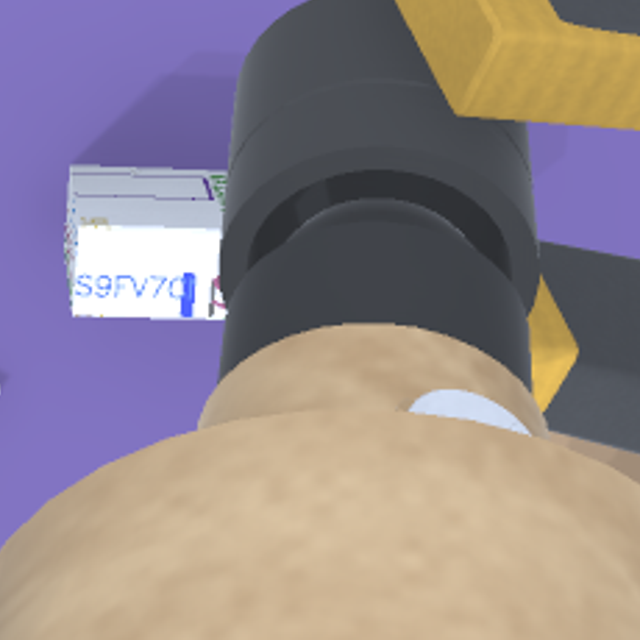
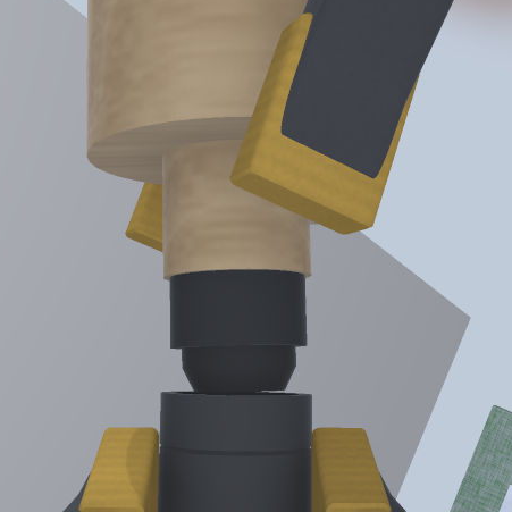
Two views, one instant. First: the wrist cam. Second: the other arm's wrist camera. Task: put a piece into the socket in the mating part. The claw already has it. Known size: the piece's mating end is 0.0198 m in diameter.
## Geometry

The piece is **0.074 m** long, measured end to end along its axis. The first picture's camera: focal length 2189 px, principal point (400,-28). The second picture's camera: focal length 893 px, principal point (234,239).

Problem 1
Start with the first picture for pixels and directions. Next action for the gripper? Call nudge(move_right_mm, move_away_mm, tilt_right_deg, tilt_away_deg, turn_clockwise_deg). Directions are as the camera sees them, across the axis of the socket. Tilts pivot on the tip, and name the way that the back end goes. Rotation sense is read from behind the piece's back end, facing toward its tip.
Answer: nudge(0.0, 0.6, 1, -2, 0)
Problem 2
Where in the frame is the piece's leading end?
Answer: (379,273)
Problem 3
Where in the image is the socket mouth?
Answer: (379,275)
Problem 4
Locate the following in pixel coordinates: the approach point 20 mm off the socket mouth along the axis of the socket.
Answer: (378,454)
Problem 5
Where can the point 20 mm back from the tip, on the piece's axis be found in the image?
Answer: (372,458)
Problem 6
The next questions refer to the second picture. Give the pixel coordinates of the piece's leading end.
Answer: (239,390)
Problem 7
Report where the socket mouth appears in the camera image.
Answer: (236,393)
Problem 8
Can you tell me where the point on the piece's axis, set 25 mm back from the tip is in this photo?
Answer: (236,247)
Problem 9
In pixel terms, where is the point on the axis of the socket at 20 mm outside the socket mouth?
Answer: (238,277)
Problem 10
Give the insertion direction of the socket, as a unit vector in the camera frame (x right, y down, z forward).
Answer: [-0.02, 0.99, -0.14]
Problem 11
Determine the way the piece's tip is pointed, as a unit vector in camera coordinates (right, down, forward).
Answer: [0.02, 0.99, -0.15]
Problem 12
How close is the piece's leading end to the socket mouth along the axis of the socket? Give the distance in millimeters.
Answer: 0.4 mm
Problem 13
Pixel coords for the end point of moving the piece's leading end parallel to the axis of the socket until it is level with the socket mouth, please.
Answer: (239,393)
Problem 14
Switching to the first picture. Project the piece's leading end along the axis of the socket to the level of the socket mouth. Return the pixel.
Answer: (379,270)
